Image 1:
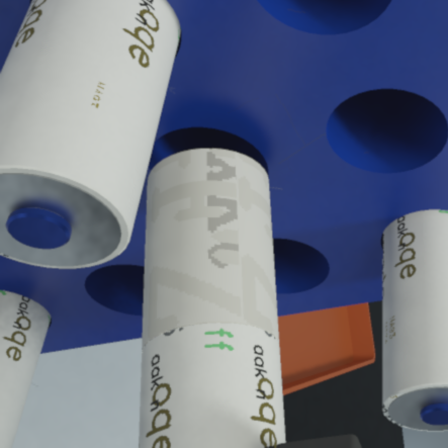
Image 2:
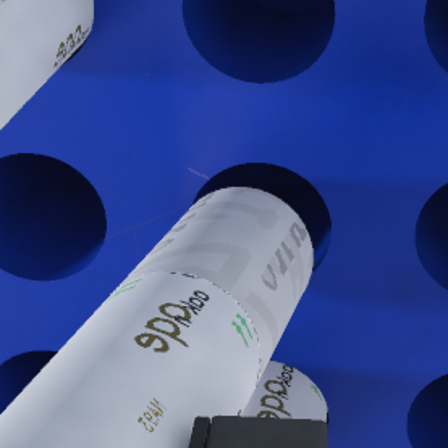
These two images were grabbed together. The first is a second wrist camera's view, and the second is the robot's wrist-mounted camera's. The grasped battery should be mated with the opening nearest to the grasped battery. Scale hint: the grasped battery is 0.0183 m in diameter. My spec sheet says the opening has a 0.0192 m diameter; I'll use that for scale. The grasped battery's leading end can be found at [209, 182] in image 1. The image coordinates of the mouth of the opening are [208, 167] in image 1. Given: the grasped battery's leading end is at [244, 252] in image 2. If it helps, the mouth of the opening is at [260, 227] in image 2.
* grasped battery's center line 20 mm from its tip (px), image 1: [211, 295]
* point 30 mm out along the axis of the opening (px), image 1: [179, 331]
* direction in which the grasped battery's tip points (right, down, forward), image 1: [-0.16, -0.83, 0.53]
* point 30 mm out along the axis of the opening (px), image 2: [221, 357]
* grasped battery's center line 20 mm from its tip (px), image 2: [199, 318]
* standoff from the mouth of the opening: 4.4 mm
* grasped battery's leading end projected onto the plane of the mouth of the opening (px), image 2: [249, 236]
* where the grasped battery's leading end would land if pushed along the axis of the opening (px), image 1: [213, 160]
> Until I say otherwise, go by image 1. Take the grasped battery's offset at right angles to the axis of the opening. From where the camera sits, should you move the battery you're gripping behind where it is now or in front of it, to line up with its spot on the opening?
Behind
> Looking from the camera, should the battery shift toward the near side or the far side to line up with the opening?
Far side
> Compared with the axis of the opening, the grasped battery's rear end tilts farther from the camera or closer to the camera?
farther
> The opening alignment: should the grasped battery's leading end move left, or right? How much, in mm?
0.4 mm left
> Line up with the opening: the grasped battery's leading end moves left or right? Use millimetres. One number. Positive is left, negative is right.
0.4
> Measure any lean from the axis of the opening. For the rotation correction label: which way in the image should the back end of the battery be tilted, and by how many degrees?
Left, 9°
